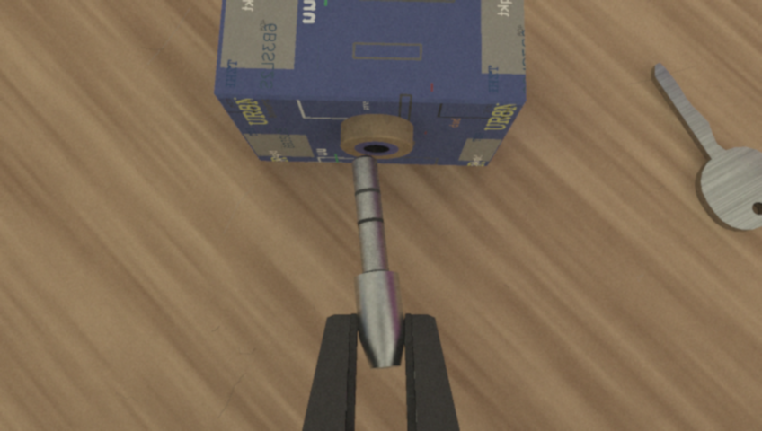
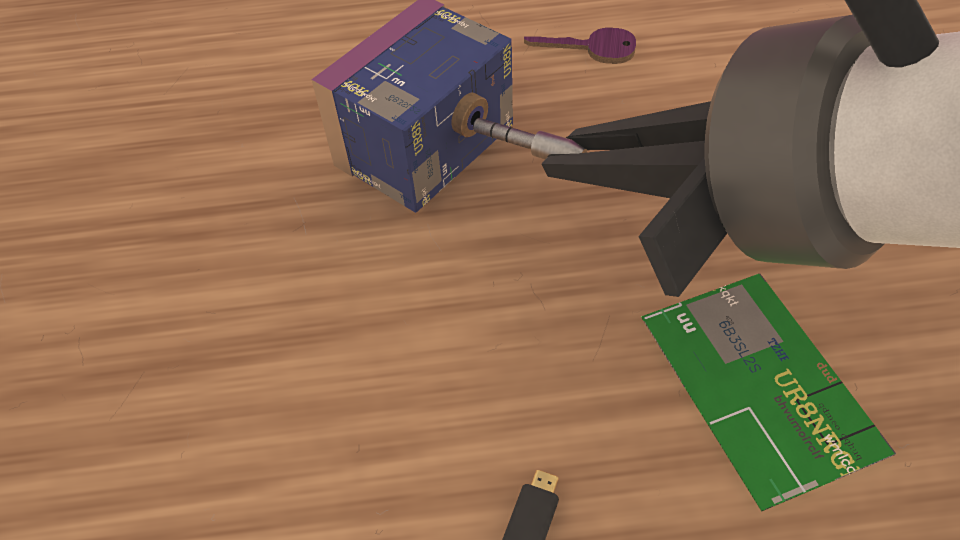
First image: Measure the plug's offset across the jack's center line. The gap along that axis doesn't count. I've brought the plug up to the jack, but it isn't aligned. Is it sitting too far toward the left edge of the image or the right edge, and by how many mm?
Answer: The left edge, 3.0 mm

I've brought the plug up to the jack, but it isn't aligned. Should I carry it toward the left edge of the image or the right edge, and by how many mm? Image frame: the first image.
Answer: The right edge, 3.0 mm

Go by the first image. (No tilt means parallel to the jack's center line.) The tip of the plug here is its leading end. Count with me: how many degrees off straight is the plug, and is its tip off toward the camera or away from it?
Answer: 6 degrees, away from the camera.

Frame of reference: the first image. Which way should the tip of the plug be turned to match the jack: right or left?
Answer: Right

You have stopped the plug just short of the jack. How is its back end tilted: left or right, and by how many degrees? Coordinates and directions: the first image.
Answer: Right, 7°

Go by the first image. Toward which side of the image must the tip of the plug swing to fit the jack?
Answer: Right
